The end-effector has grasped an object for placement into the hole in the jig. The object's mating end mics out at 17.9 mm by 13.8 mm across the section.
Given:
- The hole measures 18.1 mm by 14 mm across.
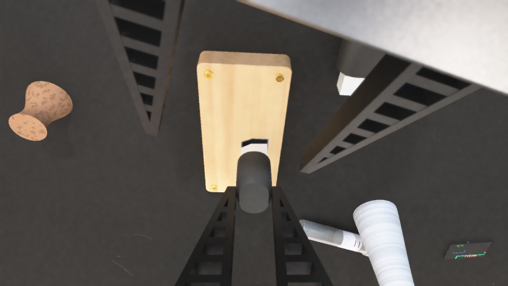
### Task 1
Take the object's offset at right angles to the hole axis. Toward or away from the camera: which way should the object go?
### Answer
Away from the camera
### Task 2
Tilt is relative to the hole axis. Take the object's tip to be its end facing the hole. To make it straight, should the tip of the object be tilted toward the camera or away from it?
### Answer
The tip should be tilted 8.9° toward the camera.
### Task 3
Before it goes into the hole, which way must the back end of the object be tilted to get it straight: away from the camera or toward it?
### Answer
The back end must be tilted 8.9° away from the camera.
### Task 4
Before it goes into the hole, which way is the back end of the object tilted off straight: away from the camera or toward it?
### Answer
The back end is tilted 8.9° toward the camera.
